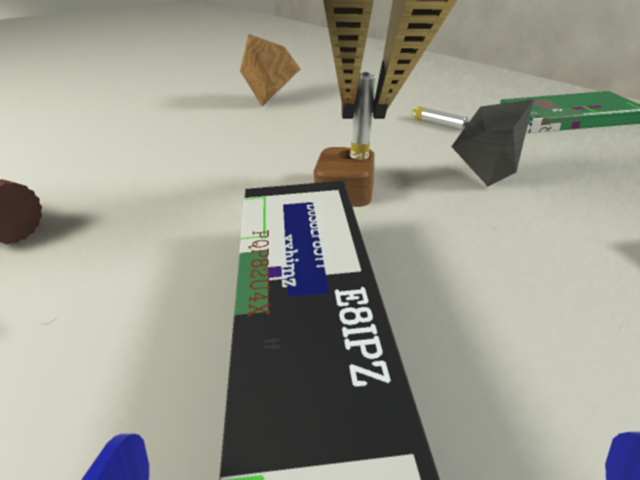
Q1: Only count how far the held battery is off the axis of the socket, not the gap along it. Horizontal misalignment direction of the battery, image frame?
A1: right

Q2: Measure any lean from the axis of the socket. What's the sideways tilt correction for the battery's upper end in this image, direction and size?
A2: Left, 4°

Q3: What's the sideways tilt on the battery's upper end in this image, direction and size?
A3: Right, 4°

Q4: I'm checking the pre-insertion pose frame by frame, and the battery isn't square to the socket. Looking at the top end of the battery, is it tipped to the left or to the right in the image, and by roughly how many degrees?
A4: To the right, about 4°

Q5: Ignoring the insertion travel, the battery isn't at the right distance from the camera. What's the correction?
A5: Move it farther from the camera.

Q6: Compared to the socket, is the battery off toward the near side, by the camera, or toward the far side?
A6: Toward the near side, 5.5 mm.

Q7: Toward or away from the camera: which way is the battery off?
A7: Toward the camera
